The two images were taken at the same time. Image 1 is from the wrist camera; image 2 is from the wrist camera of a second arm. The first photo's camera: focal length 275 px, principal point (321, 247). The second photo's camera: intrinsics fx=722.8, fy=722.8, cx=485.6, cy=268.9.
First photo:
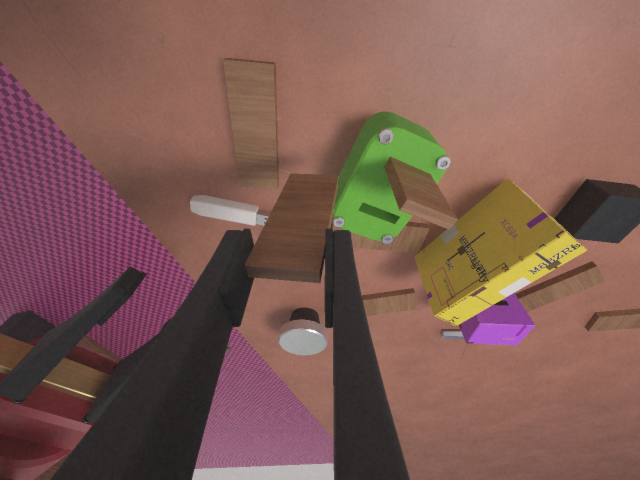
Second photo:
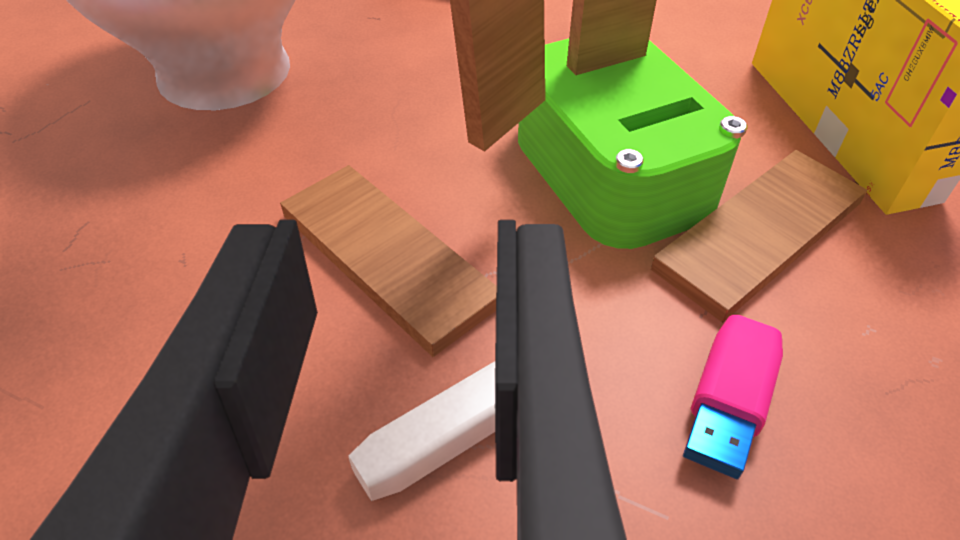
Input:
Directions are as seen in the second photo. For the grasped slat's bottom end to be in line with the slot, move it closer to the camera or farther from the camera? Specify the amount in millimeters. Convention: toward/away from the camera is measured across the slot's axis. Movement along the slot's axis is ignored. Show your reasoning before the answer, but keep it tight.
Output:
The second photo: leading end at (507, 121), slot at (661, 114)
The first photo: leading end at (314, 179), slot at (379, 213)
Let g be the gap along the axis, d the offset away from the second photo's camera, and s the offset to the right in the second photo
s ≈ -38.5 mm
In the second photo it looks -8.3 mm out along the axis: 0.81 g + 0.58 d + 0.07 s = -8.3
In the first photo it looks -26.3 mm across the axis (right is positive): 0.97 d + 0.24 s = -26.3
Solving: g = 5.7 mm, d = -17.6 mm
Answer: Farther, 17.6 mm
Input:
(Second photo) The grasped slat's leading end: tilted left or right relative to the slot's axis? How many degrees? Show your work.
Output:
Leading end at (507, 121)
30 mm back along its center line: (500, 15)
If it were straight, that would be at (511, 9)
The difference has a component of 9.1 px left
At about 4.59 px/mm, that's 9.1 / 4.59 = 2.0 mm
Its back end leans asin(2.0 / 30) = 4° that way, so its leading end points right
Answer: Right, 4°
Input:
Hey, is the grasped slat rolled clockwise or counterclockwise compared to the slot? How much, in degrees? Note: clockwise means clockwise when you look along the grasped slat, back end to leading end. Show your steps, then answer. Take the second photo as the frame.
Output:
Across its leading end, its midline runs from (499, 117) to (515, 125)
Matched to the slot, that would run from (502, 115) to (512, 127)
So it's rolled about 23° counterclockwise
Answer: Counterclockwise, 23°
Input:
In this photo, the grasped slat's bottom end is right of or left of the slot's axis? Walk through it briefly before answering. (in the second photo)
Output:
Leading end at (507, 121), slot at (661, 114)
Gap along the axis ≈ 5.5 mm
Pushed straight in, it lands at (507, 139)
Its miss has a component of 149.7 px left
Scale that way ≈ 3.88 px/mm
Offset = 149.7 / 3.88 = 38.6 mm
Answer: Left
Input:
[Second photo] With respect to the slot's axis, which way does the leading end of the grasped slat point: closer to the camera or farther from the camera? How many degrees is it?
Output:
Farther, 5°
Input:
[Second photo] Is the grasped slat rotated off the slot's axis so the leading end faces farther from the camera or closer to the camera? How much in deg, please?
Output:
Farther, 5°
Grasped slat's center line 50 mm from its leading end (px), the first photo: (292, 243)
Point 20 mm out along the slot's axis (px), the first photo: (384, 235)
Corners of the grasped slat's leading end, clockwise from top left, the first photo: (290, 173), (338, 175), (338, 185), (291, 183)
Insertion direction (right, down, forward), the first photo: [0.03, -0.65, 0.76]
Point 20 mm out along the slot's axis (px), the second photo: (676, 46)
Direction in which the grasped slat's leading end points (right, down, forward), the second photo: [0.08, 0.60, 0.80]
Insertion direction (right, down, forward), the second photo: [0.00, 0.66, 0.76]
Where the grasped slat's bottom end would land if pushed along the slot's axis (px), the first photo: (314, 174)
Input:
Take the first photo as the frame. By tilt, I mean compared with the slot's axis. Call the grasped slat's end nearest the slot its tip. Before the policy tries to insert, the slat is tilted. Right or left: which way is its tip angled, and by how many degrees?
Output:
Right, 6 degrees
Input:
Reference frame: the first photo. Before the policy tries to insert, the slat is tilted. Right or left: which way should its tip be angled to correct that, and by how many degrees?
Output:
Left, 6 degrees
